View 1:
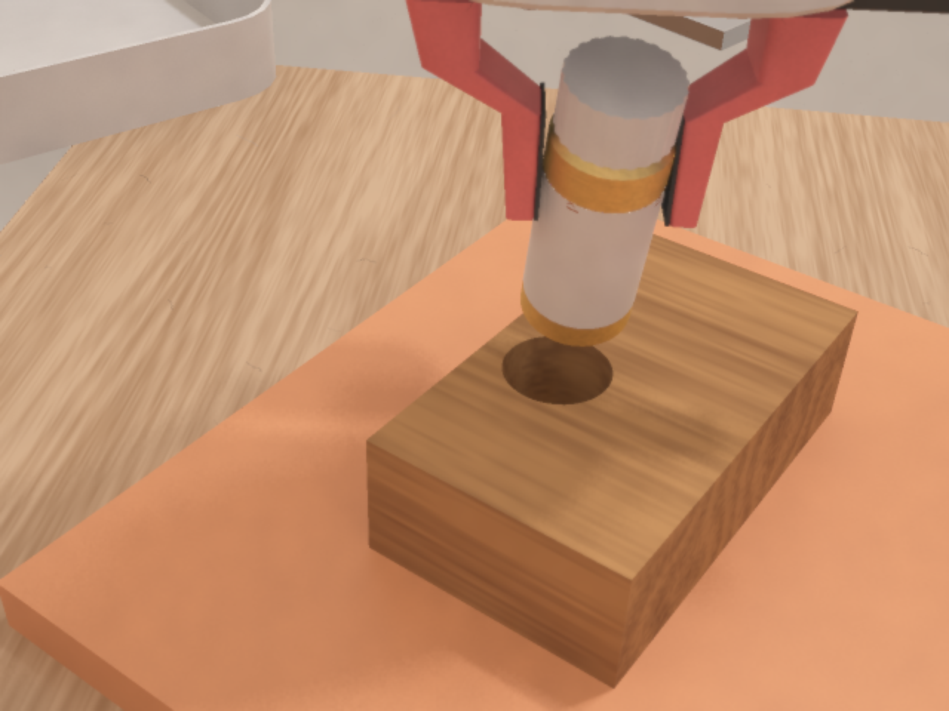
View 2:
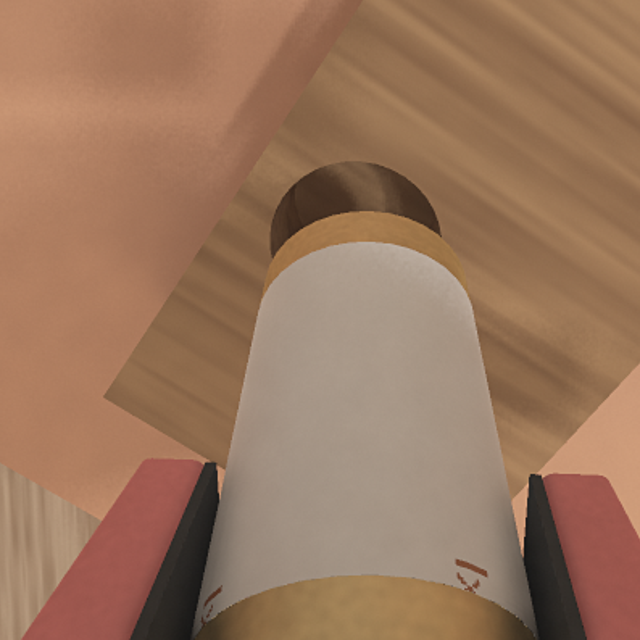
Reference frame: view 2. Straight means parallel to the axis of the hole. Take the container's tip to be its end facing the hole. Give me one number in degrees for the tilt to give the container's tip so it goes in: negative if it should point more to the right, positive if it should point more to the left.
-5°
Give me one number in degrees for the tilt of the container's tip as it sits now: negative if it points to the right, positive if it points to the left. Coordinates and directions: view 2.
+5°
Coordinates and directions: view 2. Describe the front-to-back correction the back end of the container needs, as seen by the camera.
Leaning toward the camera
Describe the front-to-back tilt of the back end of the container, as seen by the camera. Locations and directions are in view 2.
Leaning away from the camera
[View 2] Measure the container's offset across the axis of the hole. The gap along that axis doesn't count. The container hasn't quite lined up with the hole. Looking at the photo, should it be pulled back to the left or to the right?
It should be pulled back to the left.
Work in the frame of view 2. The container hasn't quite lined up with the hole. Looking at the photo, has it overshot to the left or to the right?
It has overshot to the right.
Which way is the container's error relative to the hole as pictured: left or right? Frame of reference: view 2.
Right
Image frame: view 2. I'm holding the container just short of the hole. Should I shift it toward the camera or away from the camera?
I should shift it away from the camera.
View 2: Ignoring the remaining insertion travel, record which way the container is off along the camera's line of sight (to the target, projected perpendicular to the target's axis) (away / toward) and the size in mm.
Toward, 1 mm
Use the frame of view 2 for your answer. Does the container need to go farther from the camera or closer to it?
Farther from the camera, by 1 mm.
